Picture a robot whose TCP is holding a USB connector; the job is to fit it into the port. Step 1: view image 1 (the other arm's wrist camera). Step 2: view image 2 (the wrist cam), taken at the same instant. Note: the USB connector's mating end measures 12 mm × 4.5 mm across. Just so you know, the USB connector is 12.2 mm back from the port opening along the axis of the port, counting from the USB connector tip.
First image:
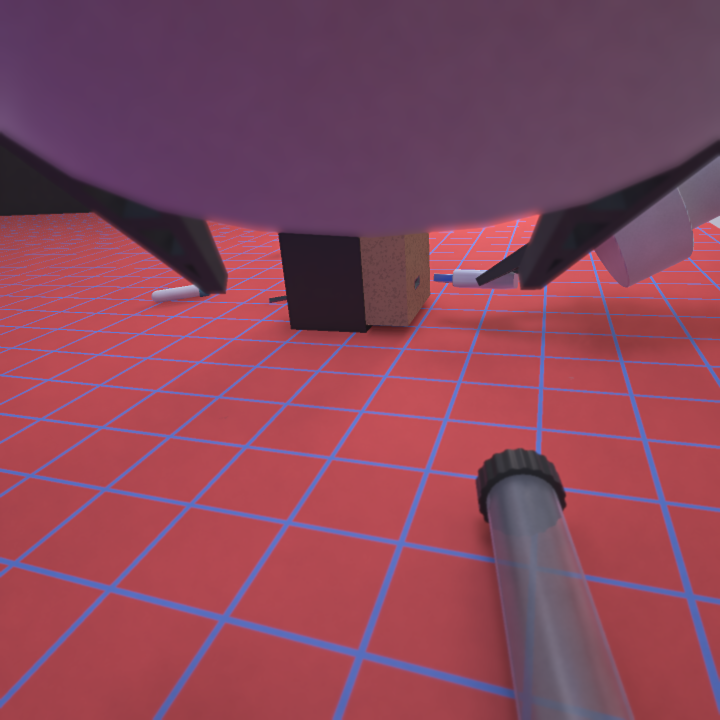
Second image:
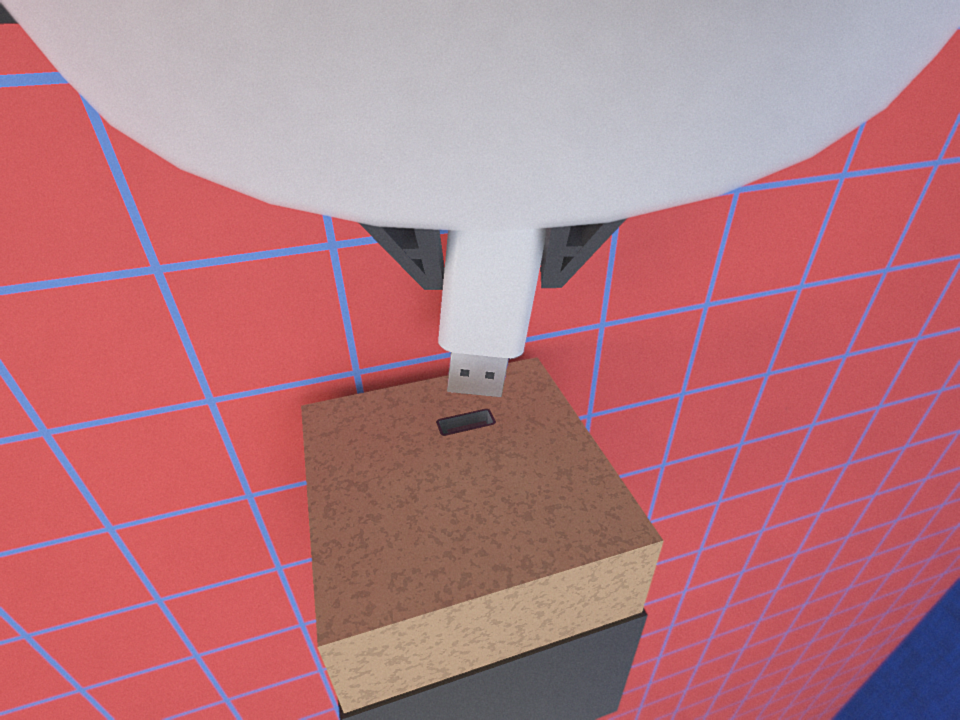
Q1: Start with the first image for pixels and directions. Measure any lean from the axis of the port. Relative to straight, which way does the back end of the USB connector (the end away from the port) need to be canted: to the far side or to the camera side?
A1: Far side
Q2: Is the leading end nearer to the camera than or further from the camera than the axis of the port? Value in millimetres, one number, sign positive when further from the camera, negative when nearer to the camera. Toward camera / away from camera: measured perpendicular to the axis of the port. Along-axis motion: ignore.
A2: -2
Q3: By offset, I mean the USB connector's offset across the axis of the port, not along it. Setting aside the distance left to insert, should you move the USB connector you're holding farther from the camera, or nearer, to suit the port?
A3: Farther
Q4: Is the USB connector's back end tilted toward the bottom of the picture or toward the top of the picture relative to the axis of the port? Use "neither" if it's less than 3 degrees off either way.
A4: neither
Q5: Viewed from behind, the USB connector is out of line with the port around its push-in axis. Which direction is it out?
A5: Clockwise
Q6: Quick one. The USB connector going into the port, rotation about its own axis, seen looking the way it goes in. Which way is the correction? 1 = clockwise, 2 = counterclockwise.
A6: 2
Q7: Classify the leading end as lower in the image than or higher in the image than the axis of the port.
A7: higher
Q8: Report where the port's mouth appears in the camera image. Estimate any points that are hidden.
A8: (417, 282)
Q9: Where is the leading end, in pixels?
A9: (436, 278)
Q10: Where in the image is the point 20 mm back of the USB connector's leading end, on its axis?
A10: (470, 279)
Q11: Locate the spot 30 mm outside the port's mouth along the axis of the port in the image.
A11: (467, 283)
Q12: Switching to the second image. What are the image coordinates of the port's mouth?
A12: (465, 421)
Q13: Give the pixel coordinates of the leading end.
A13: (474, 388)
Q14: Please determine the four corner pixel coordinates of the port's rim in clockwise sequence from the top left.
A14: (438, 421), (487, 410), (493, 422), (443, 434)
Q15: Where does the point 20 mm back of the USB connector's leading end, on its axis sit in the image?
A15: (485, 309)
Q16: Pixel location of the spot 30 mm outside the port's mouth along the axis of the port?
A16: (461, 313)
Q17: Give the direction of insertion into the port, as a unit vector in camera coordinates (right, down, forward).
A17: [0.02, 0.81, 0.59]
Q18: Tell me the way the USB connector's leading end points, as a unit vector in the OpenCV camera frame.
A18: [-0.12, 0.82, 0.56]
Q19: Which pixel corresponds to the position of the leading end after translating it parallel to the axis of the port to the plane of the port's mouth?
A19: (475, 429)
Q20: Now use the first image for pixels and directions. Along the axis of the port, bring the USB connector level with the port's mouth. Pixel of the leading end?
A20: (416, 277)
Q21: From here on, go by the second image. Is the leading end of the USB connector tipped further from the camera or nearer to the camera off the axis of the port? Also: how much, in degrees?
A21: 1 degree nearer
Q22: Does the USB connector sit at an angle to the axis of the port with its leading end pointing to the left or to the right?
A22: left
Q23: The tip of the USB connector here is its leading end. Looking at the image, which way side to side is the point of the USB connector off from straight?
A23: Left
